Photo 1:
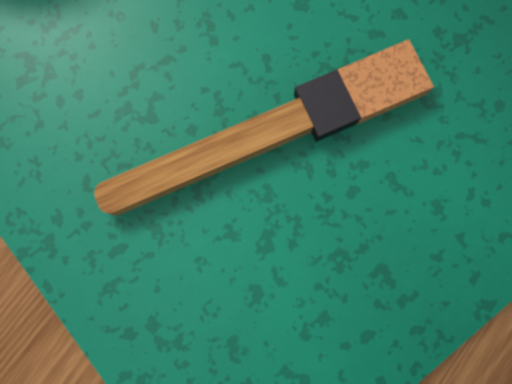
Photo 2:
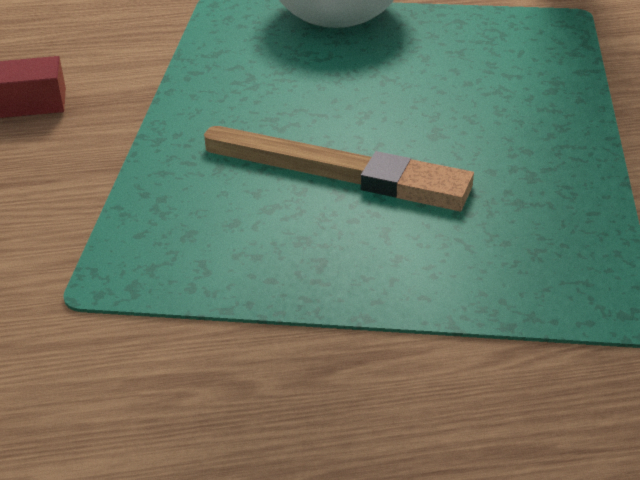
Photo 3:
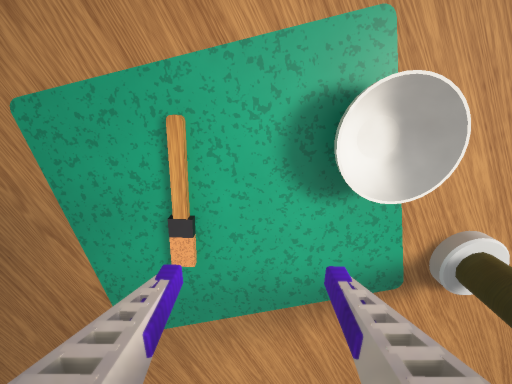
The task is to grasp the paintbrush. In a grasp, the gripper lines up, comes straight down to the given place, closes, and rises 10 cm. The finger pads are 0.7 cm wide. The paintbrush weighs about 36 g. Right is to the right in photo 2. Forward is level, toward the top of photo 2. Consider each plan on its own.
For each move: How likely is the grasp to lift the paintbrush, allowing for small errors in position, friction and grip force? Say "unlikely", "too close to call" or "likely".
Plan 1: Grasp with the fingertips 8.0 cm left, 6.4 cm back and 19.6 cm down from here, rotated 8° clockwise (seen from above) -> likely
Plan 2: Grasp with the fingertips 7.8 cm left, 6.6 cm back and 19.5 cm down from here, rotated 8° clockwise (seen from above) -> likely
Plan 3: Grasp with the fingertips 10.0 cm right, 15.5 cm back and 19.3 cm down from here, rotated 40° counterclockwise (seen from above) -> unlikely
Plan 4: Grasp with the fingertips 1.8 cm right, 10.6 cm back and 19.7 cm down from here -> likely
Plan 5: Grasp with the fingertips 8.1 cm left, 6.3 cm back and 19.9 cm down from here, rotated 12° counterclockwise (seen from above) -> likely
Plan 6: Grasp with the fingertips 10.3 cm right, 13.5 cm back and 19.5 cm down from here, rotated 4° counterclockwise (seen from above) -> too close to call
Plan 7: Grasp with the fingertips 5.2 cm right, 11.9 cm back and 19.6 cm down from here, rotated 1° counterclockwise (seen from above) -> likely
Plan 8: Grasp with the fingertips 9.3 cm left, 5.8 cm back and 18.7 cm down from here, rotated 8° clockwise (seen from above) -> unlikely
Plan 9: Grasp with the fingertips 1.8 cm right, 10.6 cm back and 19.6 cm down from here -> likely
